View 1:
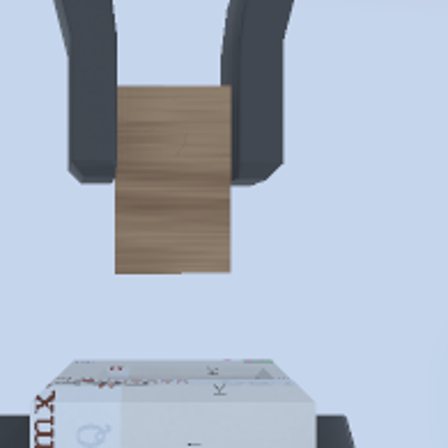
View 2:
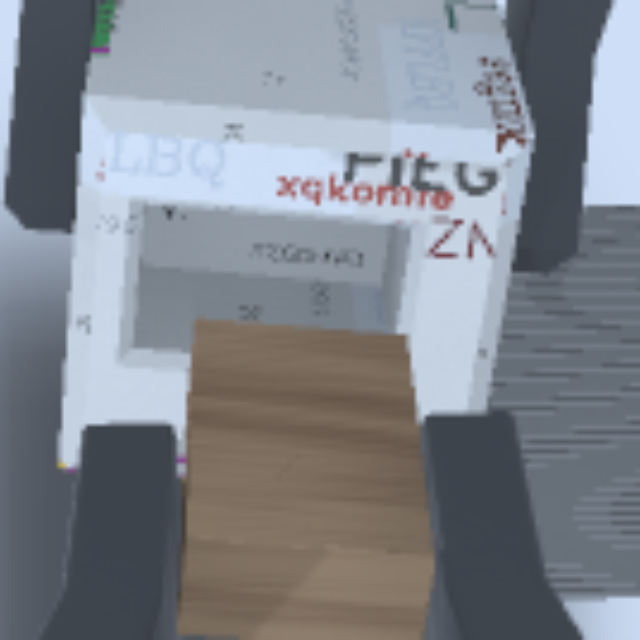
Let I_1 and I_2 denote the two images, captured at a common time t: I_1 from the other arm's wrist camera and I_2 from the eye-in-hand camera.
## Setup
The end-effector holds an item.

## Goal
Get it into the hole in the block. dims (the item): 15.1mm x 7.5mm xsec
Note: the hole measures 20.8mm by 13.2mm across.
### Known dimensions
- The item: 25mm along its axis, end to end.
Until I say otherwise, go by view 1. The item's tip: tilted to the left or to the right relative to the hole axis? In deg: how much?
0°

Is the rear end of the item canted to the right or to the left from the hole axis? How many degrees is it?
0°

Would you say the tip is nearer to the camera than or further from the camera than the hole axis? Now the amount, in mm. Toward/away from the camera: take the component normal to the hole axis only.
Nearer, 2.2 mm

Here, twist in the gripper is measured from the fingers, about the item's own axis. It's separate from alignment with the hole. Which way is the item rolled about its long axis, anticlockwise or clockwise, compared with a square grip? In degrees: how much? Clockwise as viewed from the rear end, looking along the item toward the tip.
Clockwise, 8°

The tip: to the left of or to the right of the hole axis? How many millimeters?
Left, 1.5 mm

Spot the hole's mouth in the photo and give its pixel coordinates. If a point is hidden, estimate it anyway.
[184, 373]

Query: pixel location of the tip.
[173, 273]

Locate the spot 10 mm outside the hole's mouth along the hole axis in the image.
[184, 299]

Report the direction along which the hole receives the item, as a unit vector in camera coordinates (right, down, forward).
[0.00, 1.00, -0.01]

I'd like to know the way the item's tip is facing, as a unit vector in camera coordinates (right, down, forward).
[0.00, 1.00, -0.01]

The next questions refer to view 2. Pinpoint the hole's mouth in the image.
[270, 295]

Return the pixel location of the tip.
[295, 370]

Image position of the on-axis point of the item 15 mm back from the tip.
[301, 498]

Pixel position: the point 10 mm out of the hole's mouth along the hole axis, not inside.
[271, 366]

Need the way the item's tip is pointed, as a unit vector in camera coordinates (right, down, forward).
[0.00, -0.43, 0.90]

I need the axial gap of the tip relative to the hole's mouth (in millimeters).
13.6 mm

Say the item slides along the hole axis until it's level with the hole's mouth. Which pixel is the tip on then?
[292, 273]

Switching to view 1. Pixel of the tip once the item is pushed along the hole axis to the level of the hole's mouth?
[173, 374]
